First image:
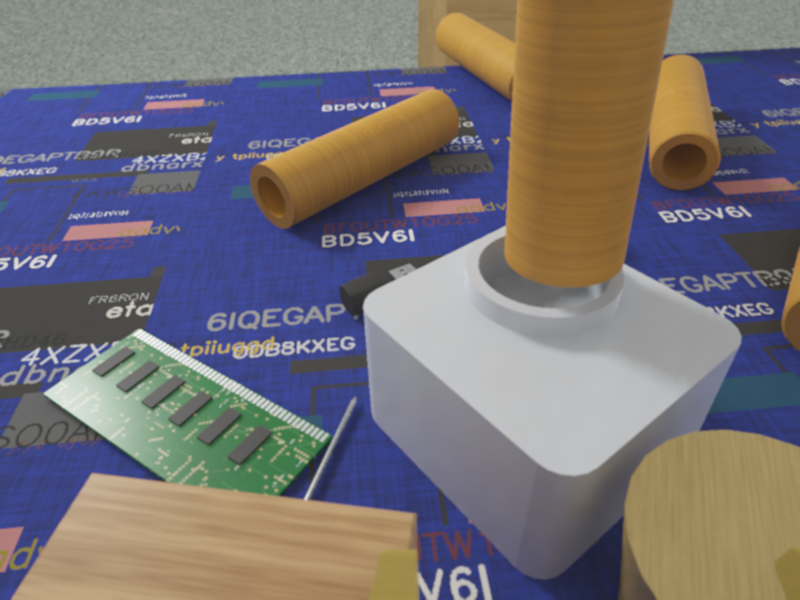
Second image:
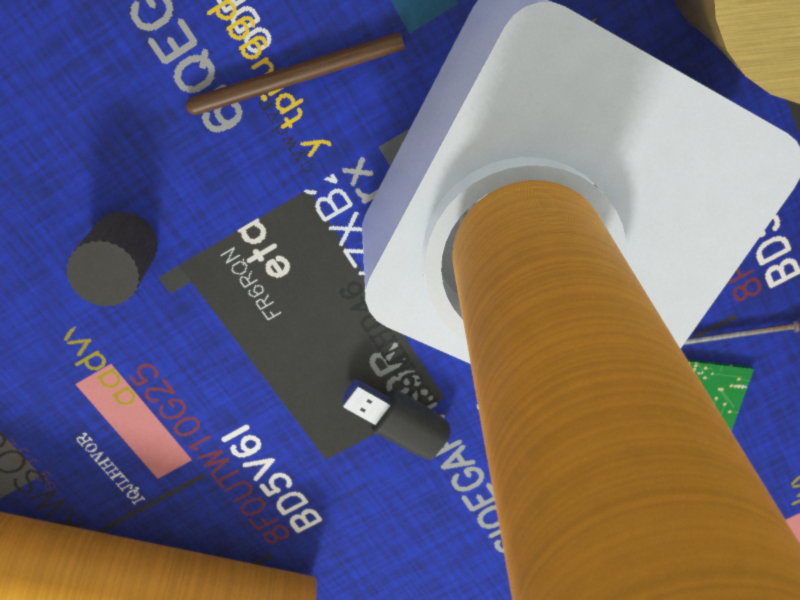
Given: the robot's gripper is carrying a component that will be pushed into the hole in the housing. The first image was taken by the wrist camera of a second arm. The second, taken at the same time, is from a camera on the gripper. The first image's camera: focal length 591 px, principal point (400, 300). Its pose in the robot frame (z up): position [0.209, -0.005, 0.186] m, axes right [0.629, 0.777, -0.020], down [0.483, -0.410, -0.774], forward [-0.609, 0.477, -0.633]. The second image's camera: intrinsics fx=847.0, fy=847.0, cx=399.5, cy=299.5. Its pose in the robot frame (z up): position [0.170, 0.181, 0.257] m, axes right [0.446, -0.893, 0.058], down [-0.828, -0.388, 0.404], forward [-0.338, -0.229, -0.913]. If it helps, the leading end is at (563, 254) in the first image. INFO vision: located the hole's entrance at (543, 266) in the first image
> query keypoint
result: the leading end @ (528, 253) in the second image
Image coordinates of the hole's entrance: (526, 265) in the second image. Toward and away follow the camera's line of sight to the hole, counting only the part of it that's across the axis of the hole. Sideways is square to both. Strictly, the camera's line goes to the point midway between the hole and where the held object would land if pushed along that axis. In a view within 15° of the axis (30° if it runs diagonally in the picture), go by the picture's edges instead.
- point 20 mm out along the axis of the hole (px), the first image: (553, 207)
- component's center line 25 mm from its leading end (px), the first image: (572, 173)
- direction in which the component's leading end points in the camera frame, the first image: [0.06, 0.81, 0.58]
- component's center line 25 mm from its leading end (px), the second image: (549, 307)
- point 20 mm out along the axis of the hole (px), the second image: (545, 301)
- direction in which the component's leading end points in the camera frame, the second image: [-0.02, -0.46, 0.89]
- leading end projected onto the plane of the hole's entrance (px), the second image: (524, 244)
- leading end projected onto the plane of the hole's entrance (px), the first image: (560, 269)
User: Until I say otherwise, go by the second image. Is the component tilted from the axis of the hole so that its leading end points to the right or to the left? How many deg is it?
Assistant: right, 4°
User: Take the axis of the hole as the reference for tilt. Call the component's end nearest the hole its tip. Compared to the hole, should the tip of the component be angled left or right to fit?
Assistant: Left.
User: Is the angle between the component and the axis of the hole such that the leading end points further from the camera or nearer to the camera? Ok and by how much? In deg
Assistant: nearer, 2°
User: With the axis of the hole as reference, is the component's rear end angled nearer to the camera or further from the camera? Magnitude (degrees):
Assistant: further, 2°
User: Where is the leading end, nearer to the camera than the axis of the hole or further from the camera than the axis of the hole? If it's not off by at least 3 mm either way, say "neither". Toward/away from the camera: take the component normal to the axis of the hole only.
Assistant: nearer
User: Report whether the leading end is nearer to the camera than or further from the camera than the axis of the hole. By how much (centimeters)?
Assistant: nearer, 0.5 cm
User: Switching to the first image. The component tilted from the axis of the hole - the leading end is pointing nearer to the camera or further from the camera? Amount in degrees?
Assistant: nearer, 3°
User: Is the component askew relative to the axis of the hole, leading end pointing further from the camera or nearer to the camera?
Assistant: nearer
